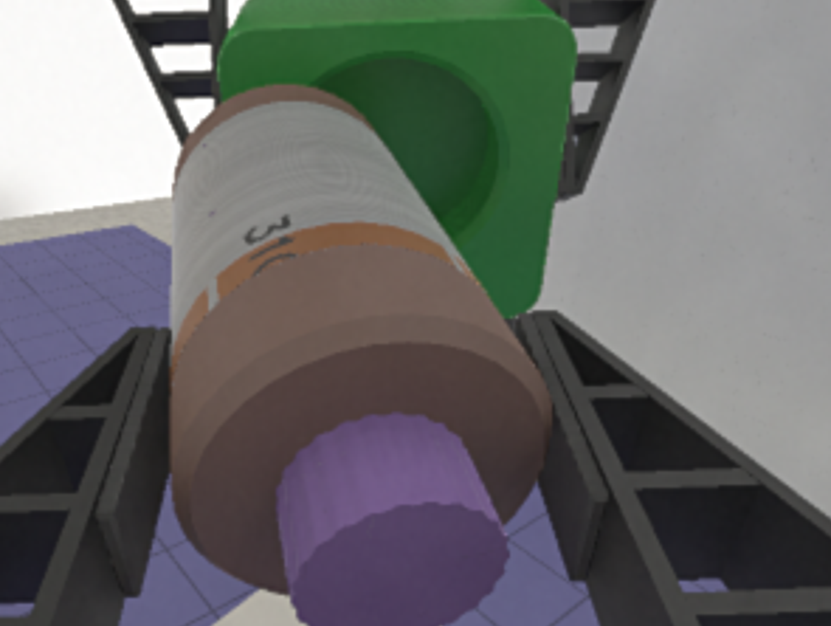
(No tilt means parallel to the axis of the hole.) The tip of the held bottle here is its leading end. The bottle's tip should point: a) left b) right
b

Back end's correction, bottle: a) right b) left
b

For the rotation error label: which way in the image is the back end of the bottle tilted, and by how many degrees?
Right, 10°

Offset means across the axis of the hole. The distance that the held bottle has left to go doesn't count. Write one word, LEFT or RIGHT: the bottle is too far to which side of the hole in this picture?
LEFT
